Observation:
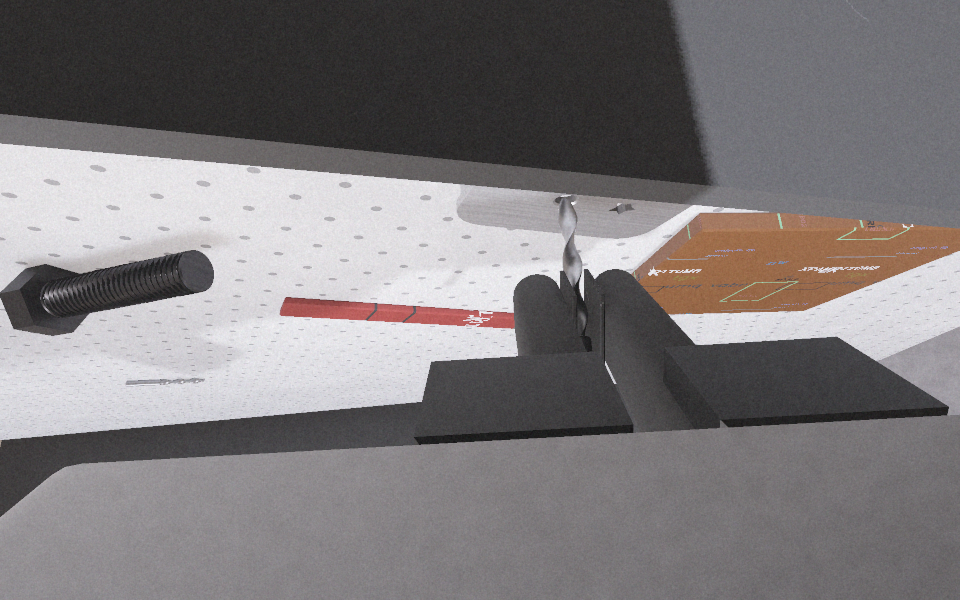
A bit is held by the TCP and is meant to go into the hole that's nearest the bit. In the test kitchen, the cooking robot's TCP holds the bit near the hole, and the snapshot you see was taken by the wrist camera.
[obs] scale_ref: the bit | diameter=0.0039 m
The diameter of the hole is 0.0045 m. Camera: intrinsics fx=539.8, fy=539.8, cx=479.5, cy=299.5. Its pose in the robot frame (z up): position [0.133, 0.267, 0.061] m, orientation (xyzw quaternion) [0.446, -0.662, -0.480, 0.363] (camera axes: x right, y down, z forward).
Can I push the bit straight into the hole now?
Yes. It's lined up and straight, so slide it straight in.
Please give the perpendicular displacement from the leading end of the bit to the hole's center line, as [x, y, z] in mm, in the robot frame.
[0.2, -0.1, 0.0]
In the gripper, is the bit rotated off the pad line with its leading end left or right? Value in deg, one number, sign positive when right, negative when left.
0
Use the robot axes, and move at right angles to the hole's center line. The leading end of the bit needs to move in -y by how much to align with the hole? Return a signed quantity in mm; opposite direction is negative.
0.1
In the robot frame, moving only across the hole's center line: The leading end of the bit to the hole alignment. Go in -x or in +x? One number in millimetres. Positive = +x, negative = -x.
0.2
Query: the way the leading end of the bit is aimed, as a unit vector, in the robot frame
[0.00, 0.00, -1.00]
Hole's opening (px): (566, 200)
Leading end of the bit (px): (565, 202)
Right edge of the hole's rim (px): (577, 199)
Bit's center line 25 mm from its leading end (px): (578, 322)
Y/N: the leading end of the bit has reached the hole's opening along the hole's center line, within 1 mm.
Yes
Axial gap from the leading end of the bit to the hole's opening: 0.2 mm
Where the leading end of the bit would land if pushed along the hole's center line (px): (565, 201)
